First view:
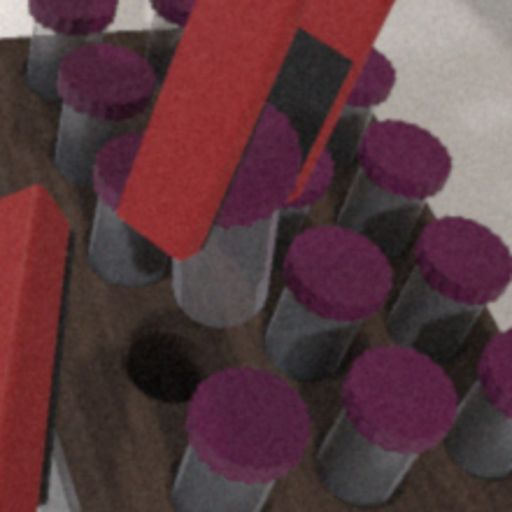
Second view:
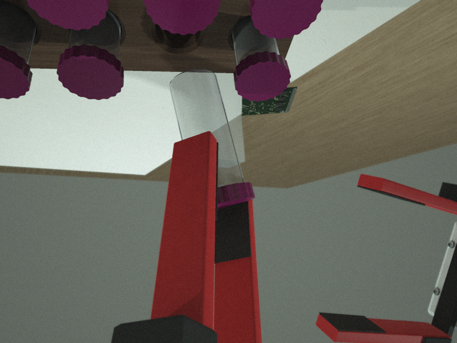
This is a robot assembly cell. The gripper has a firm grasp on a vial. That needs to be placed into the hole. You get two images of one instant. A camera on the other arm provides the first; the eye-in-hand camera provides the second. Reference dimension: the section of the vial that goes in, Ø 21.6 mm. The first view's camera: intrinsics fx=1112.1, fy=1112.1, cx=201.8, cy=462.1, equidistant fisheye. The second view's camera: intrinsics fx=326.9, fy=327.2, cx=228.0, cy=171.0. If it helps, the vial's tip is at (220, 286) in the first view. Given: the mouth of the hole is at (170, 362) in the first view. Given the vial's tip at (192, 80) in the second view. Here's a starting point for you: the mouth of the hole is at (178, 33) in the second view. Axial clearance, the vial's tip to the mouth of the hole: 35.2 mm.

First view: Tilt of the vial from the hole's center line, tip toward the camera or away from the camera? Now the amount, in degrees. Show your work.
If it were straight, the vial would be seen about 43° from end-on
It's seen about 27° from end-on
Its back end leans 43 - 27 = 16° toward the camera, so its tip points away from the camera
So: 16° away
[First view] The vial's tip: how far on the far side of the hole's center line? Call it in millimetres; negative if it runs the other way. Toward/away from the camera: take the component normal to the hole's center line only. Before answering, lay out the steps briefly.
The first view: tip at (220, 286), hole at (170, 362)
The second view: tip at (192, 80), hole at (178, 33)
Let g be the gap along the axis, d the offset away from the first view's camera, and s the offset to the right in the first view
s ≈ 5.8 mm
In the first view it looks 20.2 mm out along the axis: 0.62 g + 0.78 d - 0.01 s = 20.2
In the second view it looks 19.4 mm out along the axis: 0.63 g - 0.45 d - 0.63 s = 19.4
Solving: g = 35.2 mm, d = -2.0 mm
So: -2.0
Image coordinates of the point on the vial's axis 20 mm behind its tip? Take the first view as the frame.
(223, 245)
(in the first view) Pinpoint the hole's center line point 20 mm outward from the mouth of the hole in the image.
(185, 313)
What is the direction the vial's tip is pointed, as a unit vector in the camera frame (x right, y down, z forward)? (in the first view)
[-0.01, 0.30, 0.95]
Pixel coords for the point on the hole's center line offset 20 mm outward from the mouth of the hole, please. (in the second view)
(179, 62)
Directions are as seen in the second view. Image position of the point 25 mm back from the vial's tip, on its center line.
(205, 132)
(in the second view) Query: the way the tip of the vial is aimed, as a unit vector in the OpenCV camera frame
[-0.24, -0.95, 0.18]
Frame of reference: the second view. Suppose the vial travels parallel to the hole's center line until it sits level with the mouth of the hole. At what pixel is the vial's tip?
(188, 27)
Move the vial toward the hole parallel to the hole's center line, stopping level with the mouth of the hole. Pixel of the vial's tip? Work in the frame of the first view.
(190, 375)
